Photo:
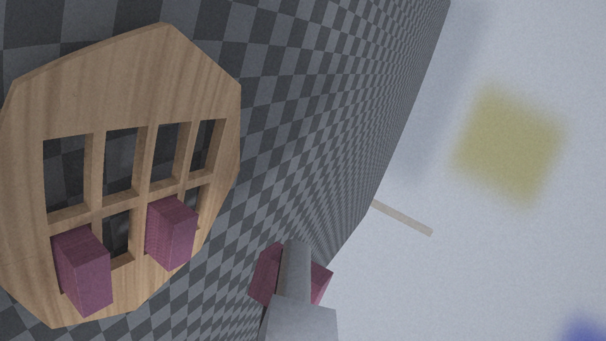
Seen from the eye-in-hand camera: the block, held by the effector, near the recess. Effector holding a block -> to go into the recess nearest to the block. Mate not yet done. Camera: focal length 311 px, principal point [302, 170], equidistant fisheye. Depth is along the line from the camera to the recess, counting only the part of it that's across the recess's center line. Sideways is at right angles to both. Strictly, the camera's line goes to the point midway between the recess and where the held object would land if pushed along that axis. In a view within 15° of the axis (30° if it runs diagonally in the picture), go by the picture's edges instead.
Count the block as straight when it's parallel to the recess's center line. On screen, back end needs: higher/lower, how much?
Lower, 2°
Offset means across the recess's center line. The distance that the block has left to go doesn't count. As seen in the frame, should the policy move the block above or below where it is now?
Above
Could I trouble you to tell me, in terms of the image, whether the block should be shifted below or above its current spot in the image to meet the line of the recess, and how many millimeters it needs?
Above, 4 mm
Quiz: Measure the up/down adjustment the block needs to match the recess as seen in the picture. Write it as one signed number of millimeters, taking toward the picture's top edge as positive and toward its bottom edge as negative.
+4 mm
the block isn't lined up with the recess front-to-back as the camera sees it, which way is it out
back, away from the camera
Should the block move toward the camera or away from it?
toward
